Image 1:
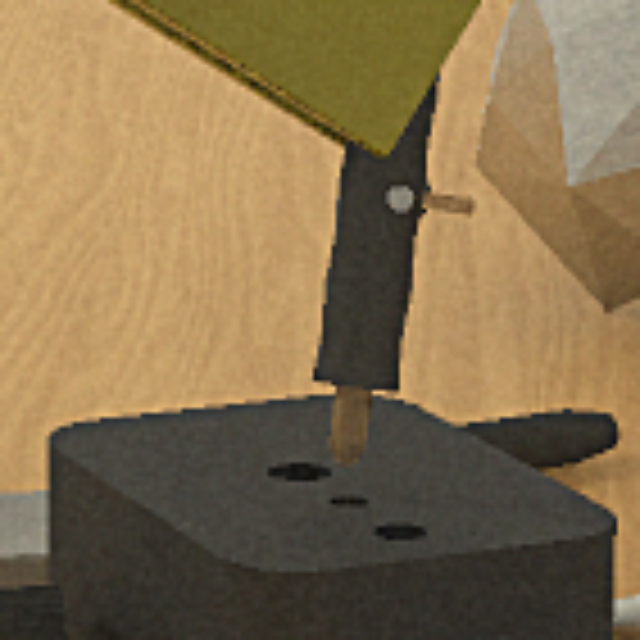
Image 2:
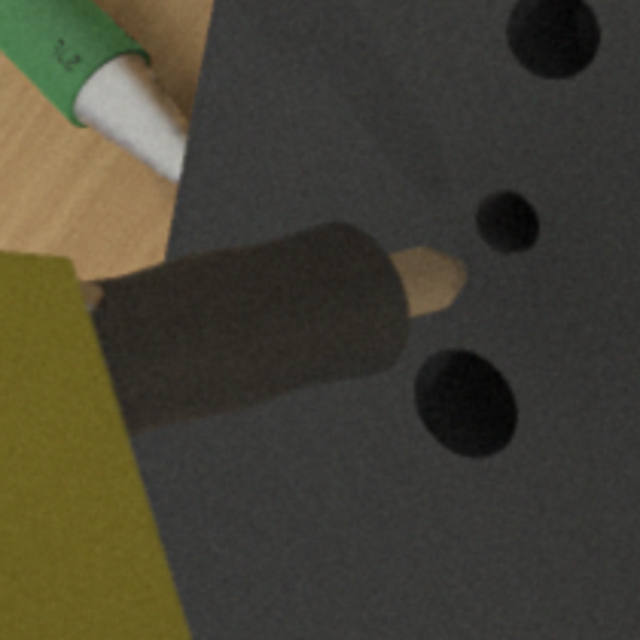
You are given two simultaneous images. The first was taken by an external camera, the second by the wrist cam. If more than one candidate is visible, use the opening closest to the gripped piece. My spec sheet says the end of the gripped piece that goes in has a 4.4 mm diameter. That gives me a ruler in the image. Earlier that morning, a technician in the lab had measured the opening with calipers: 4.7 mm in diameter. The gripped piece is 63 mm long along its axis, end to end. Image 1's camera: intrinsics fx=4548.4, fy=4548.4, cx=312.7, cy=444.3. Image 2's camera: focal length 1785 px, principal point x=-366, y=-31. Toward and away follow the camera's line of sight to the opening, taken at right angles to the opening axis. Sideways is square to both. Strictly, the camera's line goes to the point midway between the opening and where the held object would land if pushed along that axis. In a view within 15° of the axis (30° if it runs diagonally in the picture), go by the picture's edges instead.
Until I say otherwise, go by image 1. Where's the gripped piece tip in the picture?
x=344, y=464

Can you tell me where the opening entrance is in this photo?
x=349, y=501

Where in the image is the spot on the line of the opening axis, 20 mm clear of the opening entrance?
x=350, y=340

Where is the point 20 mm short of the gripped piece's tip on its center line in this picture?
x=366, y=299

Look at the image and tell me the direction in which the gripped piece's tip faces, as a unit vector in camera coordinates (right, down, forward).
[-0.13, 0.99, 0.06]

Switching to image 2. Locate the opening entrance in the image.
x=507, y=222

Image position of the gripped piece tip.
x=453, y=272

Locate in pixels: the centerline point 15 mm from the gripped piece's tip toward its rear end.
x=287, y=313

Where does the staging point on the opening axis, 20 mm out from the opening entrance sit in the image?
x=341, y=262

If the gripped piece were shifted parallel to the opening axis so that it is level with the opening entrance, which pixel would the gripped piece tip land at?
x=481, y=265

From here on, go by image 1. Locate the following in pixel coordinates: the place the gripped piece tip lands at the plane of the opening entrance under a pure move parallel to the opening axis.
x=344, y=492

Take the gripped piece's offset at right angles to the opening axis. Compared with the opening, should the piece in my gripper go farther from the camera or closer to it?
It should go closer to the camera.

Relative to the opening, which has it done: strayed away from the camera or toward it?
away

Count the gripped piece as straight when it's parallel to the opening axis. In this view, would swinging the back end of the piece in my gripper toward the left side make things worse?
No

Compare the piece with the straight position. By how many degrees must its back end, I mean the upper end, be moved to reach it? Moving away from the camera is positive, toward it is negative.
-12°

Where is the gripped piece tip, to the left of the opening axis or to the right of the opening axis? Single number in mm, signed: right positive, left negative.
-1

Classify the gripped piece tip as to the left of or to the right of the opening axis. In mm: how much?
Left, 1 mm
